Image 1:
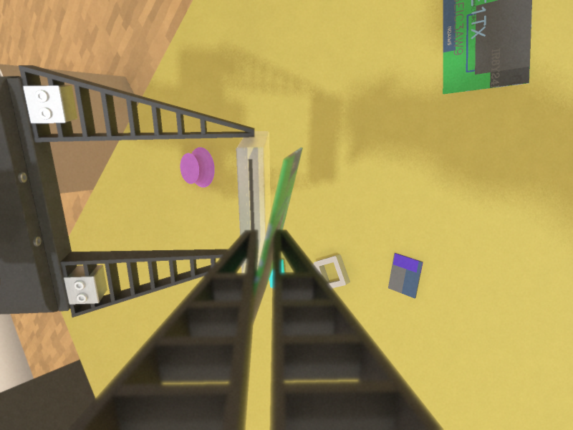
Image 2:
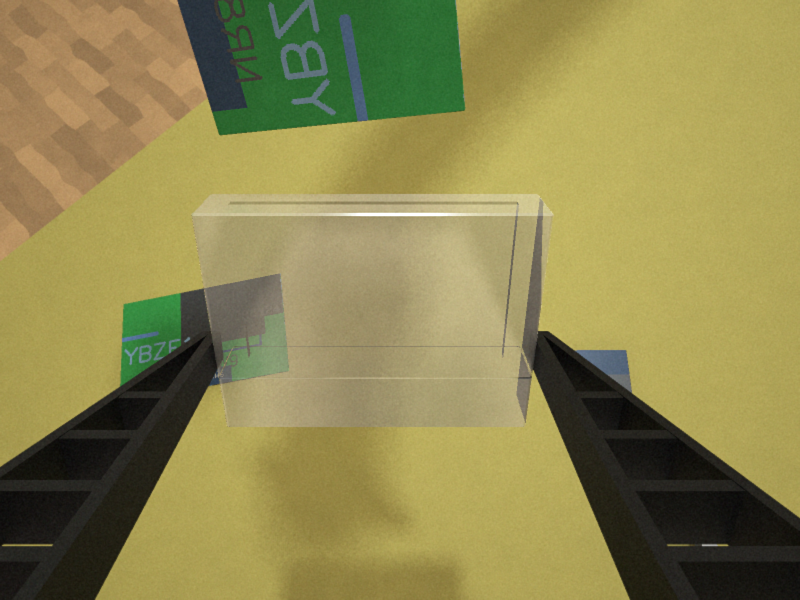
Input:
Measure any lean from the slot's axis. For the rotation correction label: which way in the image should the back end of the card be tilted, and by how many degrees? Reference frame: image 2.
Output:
Right, 9°
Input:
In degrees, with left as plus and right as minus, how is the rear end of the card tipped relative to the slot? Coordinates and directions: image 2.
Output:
+9°
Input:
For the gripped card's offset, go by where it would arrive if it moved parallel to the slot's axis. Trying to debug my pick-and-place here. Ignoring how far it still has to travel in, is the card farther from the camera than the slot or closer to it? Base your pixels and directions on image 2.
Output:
Farther
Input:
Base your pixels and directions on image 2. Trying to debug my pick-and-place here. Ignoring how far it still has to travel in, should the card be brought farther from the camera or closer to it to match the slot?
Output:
Closer
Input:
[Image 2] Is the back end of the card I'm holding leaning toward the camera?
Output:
Yes.
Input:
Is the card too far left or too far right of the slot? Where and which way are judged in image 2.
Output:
left
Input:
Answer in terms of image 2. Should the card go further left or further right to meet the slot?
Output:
right
